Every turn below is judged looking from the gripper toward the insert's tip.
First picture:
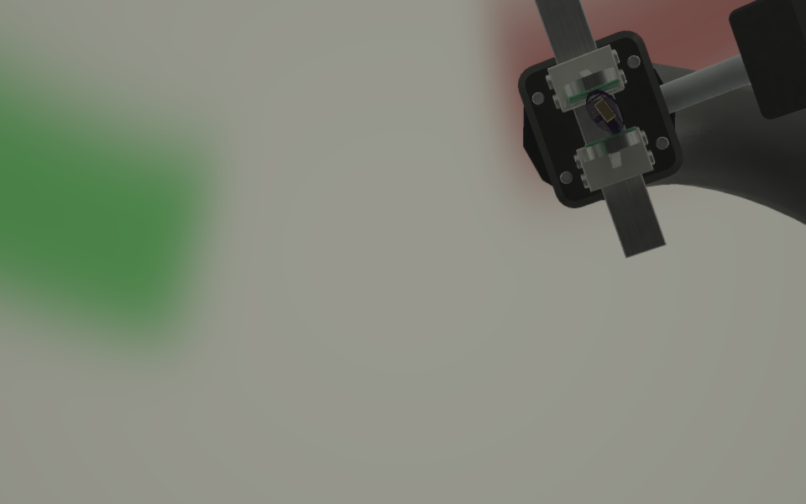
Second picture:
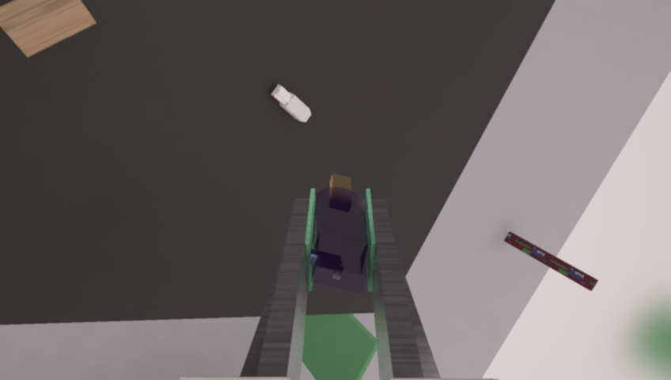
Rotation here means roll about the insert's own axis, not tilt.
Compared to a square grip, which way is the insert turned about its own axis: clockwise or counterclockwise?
clockwise

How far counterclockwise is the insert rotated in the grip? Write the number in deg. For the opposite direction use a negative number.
-17

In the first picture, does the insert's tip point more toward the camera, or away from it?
toward
